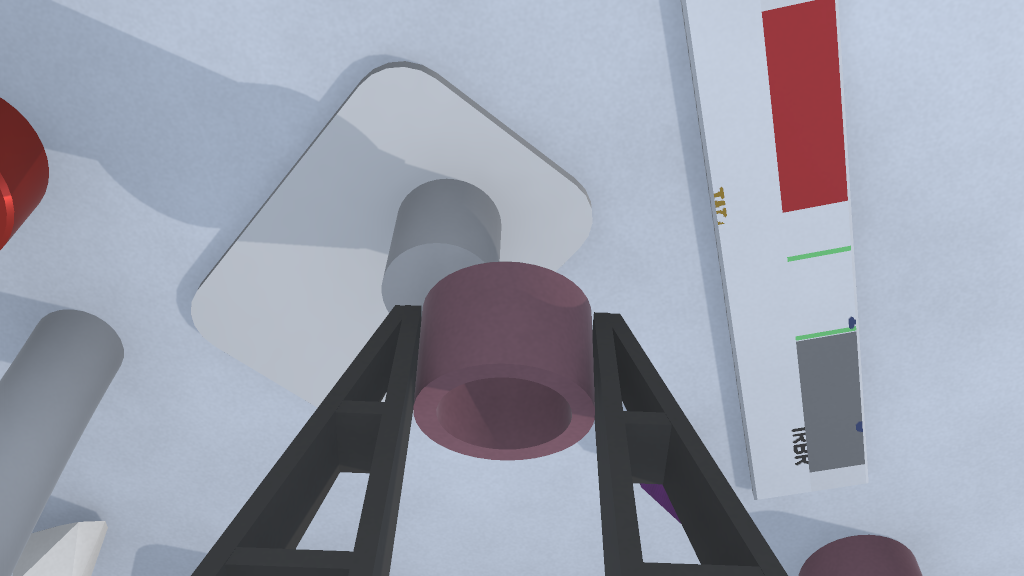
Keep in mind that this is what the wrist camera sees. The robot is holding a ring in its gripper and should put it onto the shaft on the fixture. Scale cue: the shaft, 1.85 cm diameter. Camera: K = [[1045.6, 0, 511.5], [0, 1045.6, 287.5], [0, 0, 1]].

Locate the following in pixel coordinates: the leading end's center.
[507, 314]

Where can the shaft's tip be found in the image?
[439, 293]

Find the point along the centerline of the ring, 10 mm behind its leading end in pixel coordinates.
[505, 367]

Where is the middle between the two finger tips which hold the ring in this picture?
[506, 330]

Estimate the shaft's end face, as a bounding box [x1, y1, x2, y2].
[381, 243, 497, 339]

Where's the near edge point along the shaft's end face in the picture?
[443, 243]

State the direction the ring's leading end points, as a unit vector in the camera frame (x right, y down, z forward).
[0.02, -0.78, 0.63]

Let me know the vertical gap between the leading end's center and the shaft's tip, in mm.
4 mm

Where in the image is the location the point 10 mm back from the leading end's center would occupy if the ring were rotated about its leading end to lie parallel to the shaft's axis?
[505, 353]

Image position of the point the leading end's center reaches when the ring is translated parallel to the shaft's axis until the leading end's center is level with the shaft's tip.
[507, 299]

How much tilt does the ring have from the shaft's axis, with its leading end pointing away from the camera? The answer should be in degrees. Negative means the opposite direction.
-18

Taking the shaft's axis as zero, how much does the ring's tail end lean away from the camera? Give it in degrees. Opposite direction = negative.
18
